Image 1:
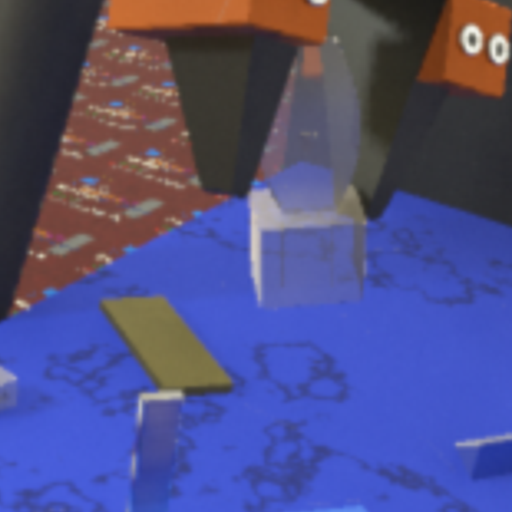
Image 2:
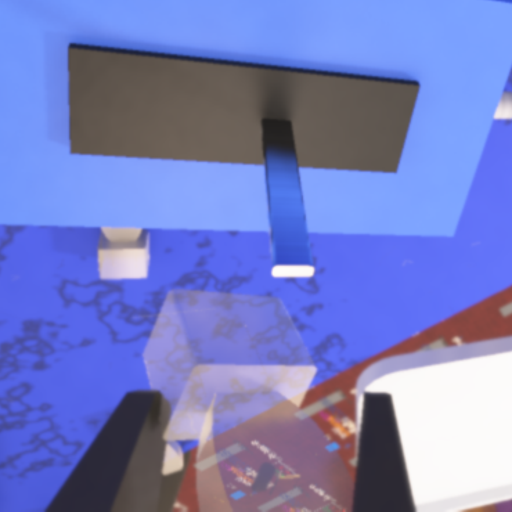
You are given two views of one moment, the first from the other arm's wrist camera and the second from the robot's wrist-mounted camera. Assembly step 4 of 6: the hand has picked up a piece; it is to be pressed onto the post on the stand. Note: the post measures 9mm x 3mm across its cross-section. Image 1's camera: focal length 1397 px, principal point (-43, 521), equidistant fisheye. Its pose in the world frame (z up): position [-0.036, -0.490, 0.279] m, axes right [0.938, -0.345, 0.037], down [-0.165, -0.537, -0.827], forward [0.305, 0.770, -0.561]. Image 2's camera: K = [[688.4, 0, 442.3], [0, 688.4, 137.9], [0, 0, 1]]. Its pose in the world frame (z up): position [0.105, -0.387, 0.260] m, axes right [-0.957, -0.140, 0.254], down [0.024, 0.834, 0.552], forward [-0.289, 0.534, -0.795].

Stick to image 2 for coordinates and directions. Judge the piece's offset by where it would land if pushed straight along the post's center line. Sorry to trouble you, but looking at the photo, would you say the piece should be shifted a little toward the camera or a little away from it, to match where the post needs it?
away

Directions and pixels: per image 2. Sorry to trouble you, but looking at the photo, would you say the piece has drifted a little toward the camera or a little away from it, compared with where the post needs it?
toward

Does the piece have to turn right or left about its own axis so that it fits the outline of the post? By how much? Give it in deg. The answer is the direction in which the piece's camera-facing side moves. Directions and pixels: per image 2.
left, 16°

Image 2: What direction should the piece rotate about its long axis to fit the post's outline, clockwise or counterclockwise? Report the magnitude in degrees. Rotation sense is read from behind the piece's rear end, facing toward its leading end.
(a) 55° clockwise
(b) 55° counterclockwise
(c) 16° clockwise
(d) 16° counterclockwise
d

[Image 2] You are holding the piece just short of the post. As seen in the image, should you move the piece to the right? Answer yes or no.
Yes

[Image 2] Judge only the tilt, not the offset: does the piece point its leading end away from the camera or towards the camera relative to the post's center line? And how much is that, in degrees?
away, 6°

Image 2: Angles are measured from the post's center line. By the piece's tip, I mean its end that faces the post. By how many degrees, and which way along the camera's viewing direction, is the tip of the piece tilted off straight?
6° away from the camera

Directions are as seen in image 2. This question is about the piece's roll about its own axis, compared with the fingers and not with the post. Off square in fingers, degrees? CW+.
+28°

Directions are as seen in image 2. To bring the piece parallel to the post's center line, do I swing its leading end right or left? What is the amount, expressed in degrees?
right, 14°

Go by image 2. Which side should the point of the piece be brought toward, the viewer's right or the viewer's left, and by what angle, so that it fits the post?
The viewer's right, 14°

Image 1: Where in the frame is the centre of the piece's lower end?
(307, 285)

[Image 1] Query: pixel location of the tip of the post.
(161, 395)

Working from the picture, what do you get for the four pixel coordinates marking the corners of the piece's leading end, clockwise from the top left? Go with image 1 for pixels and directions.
(251, 268), (351, 260), (364, 302), (260, 310)

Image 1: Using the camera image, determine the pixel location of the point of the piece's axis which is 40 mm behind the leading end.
(305, 95)

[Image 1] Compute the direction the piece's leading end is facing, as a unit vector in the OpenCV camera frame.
[0.15, 0.70, 0.70]

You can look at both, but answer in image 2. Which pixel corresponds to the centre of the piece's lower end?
(214, 325)

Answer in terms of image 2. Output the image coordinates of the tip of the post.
(293, 271)

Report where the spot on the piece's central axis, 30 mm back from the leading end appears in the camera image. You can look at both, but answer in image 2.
(269, 469)

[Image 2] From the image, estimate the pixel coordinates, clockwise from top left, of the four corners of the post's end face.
(273, 266), (314, 266), (312, 276), (272, 276)

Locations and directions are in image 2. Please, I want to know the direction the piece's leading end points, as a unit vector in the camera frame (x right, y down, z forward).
[-0.49, -0.43, 0.76]

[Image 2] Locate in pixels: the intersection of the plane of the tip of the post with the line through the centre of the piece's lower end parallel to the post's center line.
(216, 202)

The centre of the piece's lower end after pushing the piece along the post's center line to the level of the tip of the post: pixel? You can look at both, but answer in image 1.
(281, 435)

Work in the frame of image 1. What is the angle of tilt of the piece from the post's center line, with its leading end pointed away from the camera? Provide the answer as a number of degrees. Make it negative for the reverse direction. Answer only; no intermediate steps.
13

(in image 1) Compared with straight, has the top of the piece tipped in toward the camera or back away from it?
It has tipped 13 degrees in toward the camera.
